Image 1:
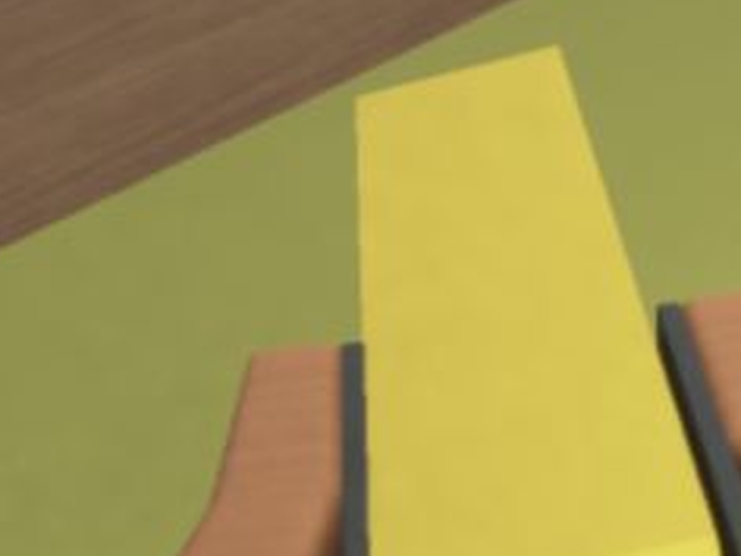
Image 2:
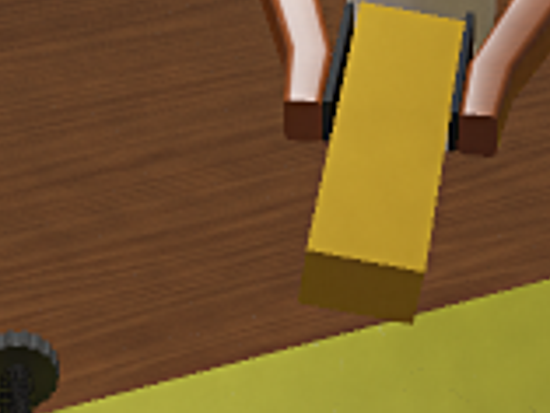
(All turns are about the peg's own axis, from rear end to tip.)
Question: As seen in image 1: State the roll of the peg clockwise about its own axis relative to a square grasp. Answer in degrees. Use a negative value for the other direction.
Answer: -8
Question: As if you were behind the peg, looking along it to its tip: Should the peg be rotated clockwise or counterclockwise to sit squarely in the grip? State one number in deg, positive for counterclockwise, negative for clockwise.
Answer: -8
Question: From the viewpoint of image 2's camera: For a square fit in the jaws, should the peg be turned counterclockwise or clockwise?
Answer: Counterclockwise
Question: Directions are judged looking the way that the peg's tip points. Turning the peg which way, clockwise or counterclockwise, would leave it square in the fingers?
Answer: Clockwise
